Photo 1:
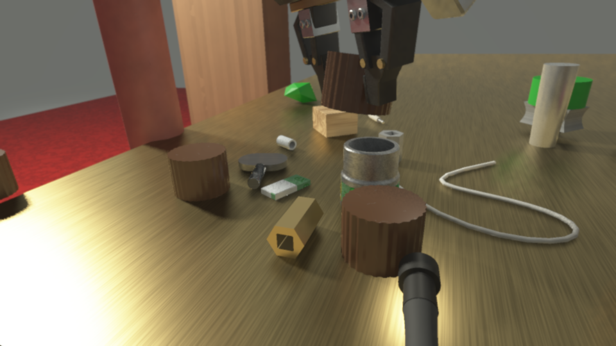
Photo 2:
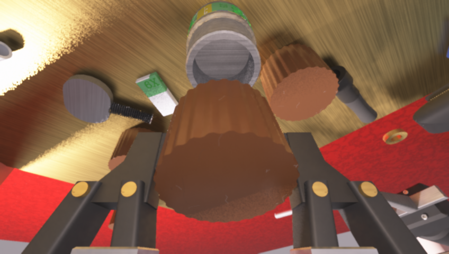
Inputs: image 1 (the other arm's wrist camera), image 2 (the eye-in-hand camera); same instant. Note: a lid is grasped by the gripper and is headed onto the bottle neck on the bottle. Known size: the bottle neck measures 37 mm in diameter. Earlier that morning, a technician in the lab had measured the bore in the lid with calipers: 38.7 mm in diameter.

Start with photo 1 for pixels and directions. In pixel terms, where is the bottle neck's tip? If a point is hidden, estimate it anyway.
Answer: [371, 144]

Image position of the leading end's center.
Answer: [355, 108]

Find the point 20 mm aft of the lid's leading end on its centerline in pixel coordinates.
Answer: [360, 75]

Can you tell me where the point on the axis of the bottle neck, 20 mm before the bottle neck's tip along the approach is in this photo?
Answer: [372, 115]

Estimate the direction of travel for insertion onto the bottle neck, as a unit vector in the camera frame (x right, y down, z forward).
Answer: [0.03, 0.92, 0.39]

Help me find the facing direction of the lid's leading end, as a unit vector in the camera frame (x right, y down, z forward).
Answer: [-0.12, 0.94, 0.33]

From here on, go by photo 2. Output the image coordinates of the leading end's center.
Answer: [222, 125]

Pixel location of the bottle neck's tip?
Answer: [223, 71]

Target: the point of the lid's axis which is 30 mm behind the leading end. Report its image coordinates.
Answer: [227, 181]

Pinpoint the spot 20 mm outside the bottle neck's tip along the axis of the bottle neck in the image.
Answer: [226, 95]

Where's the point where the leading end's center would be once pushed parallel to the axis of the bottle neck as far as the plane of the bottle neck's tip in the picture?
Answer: [220, 92]

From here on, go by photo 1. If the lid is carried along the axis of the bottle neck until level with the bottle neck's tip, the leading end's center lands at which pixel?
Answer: [354, 146]

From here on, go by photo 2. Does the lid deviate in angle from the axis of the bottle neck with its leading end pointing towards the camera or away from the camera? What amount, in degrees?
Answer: Away, 9°

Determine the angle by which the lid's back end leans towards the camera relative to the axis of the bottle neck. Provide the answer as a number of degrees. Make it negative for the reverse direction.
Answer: +9

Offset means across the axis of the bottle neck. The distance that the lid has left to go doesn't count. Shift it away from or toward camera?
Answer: Toward

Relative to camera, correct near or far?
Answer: Near

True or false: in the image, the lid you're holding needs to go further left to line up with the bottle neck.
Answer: False

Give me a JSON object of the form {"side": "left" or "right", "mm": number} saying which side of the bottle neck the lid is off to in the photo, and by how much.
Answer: {"side": "left", "mm": 3}
